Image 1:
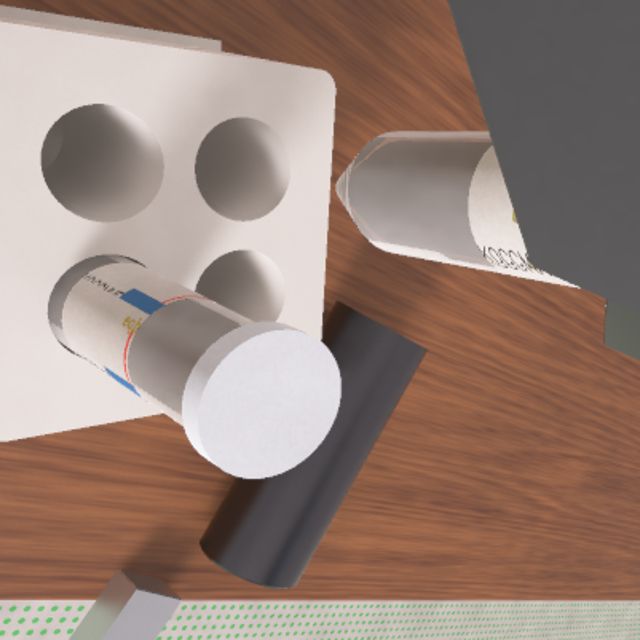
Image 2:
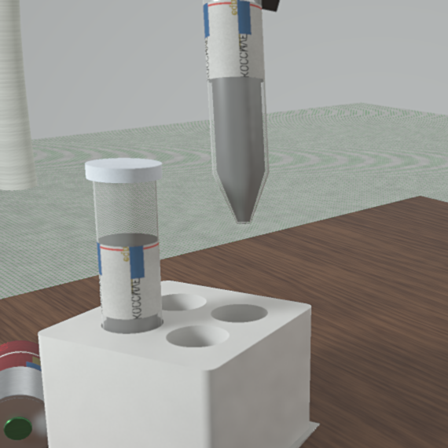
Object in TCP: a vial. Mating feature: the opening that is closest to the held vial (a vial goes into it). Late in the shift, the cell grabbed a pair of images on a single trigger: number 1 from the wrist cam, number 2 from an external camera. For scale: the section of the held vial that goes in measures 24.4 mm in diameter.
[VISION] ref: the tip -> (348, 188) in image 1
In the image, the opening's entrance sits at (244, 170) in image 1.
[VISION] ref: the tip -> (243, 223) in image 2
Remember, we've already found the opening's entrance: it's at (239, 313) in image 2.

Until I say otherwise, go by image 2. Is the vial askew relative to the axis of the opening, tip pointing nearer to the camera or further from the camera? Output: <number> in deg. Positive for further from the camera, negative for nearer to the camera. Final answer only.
-10
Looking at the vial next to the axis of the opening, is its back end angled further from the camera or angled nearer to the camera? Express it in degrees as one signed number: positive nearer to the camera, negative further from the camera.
-10
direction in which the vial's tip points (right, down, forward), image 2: [0.03, 0.99, 0.13]
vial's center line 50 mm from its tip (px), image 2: (237, 107)
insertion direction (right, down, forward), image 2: [-0.04, 0.96, 0.29]
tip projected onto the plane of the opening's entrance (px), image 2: (244, 311)
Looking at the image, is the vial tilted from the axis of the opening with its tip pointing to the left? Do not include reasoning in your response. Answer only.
no
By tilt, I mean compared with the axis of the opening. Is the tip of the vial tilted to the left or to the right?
The tip is tilted to the right.
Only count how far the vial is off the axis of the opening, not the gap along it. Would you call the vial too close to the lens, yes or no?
No
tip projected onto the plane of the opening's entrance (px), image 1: (248, 158)
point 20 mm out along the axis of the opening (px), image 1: (290, 185)
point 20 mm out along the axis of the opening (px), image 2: (238, 270)
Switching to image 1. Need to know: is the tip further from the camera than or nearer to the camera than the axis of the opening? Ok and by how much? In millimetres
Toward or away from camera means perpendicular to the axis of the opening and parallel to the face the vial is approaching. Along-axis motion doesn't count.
further, 0.1 mm
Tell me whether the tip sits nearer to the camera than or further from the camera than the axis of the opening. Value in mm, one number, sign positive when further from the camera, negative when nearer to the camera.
0.1
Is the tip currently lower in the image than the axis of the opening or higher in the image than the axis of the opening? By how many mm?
higher, 3.2 mm
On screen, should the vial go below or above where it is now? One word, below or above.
below
